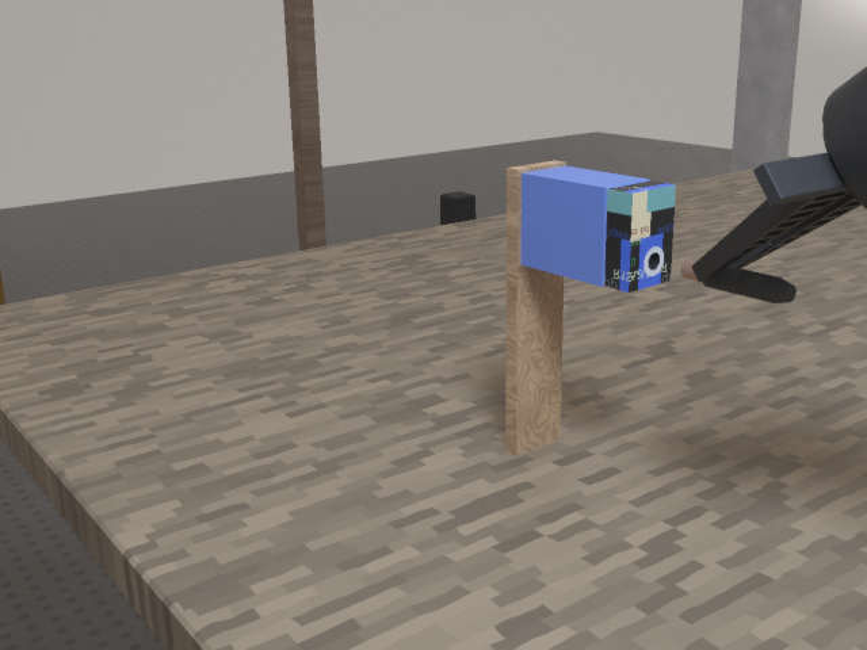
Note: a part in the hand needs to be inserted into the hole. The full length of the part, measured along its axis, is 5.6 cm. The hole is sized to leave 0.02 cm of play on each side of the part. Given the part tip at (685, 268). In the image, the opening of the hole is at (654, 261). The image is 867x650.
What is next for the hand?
It's lined up and straight, so push it straight in.
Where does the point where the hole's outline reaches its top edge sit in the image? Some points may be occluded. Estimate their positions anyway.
(656, 252)
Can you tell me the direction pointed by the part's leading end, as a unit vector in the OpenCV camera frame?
[-0.62, -0.23, 0.75]
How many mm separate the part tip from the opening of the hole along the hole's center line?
18 mm
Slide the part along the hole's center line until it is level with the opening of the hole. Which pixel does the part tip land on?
(653, 261)
